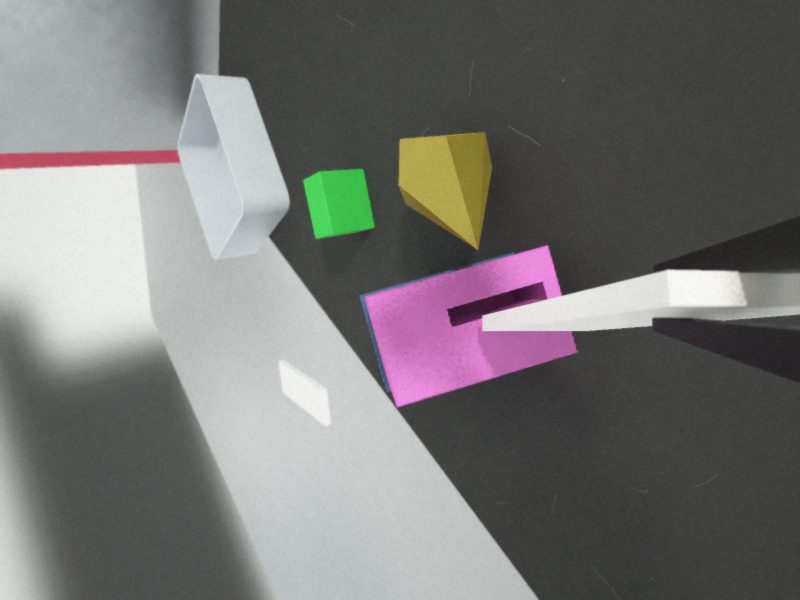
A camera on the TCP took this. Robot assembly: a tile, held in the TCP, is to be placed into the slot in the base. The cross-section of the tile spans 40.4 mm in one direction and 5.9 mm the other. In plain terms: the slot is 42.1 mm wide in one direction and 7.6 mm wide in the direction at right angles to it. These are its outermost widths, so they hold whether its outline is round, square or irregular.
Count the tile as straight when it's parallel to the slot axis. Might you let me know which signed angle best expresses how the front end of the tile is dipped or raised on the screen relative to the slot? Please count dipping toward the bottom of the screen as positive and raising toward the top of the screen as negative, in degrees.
+5.6°

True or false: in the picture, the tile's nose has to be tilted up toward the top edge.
True

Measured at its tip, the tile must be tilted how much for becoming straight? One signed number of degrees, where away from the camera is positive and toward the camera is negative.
+1.6°

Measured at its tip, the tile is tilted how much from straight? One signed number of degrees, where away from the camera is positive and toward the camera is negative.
-1.6°

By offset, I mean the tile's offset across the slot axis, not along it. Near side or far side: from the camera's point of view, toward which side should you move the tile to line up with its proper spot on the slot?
Near side

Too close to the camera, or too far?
Too far.

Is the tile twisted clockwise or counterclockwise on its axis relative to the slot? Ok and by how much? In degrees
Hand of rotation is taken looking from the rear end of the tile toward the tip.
Clockwise, 16.2°

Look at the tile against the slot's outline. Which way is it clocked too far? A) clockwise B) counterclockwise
A

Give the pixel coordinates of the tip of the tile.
(532, 323)

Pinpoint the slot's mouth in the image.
(498, 304)

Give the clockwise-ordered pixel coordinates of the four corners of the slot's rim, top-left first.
(447, 309), (542, 281), (547, 299), (452, 327)

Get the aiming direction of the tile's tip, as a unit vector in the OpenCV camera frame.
[-0.12, 0.11, 0.99]

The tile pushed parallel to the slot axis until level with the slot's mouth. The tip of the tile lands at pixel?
(521, 322)
